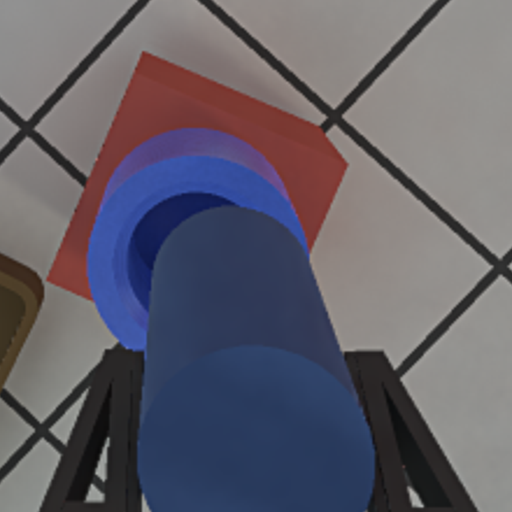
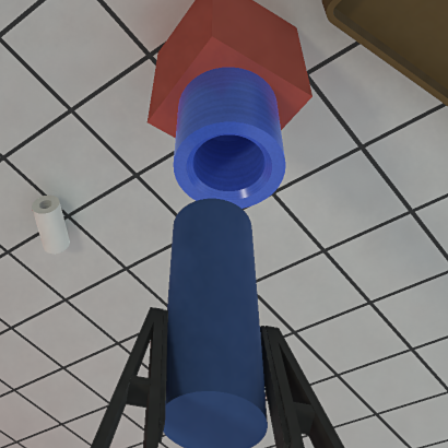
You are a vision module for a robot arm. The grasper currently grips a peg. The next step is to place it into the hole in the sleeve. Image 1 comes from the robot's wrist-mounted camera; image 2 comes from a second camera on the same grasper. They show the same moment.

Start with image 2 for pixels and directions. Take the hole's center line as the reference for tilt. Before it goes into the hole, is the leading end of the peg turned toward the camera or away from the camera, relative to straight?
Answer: away
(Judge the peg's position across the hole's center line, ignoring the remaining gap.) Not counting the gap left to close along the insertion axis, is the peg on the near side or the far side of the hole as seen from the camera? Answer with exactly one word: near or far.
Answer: far
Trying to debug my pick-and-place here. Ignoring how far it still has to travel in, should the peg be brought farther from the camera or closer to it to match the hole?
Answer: Closer
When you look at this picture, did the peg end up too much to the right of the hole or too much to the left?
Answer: left
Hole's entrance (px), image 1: (197,265)
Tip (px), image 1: (232,285)
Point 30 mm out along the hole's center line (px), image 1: (200,319)
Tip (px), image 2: (212,228)
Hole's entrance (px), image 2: (228,167)
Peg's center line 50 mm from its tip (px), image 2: (212,387)
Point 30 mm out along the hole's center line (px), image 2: (230,237)
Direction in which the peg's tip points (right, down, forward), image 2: [0.11, -0.55, 0.82]
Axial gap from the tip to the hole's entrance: 24.5 mm
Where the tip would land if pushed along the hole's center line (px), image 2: (212,173)
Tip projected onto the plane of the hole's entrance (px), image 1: (226,246)
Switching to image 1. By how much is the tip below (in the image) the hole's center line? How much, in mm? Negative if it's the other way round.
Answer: -3.1
